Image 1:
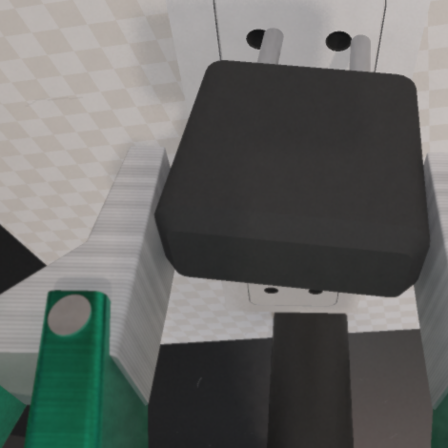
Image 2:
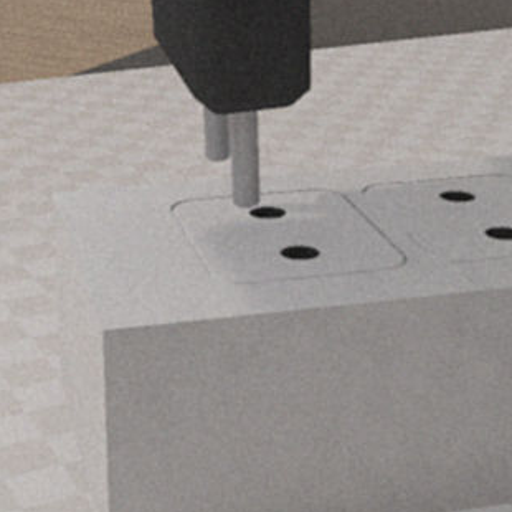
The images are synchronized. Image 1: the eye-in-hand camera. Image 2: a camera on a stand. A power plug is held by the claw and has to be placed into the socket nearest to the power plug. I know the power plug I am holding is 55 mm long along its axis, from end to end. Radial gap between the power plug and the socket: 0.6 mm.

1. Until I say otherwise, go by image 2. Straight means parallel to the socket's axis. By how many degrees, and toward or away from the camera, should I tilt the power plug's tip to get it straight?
5.7 degrees, toward the camera.
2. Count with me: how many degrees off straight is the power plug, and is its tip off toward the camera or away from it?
5.7 degrees, away from the camera.
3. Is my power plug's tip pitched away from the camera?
Yes.
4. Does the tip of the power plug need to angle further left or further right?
Further left
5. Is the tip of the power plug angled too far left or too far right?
Too far right
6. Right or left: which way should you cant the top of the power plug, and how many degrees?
Right, 1.7 degrees
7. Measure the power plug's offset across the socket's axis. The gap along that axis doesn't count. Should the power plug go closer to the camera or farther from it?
Closer
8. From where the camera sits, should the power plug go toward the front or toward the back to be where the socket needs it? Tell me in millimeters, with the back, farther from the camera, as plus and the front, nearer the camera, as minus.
-1.9 mm
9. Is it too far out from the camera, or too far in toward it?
Too far out from the camera, 1.9 mm.
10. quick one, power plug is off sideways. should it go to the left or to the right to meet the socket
to the right
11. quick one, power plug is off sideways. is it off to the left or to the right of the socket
to the left
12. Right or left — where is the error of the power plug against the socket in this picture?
Left
